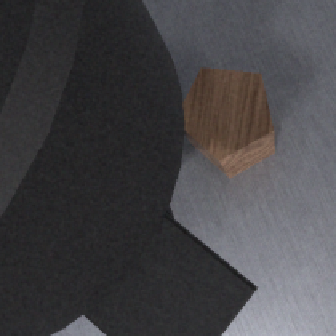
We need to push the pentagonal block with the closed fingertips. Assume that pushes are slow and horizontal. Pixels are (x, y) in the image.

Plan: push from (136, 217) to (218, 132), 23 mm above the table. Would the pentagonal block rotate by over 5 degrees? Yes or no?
No
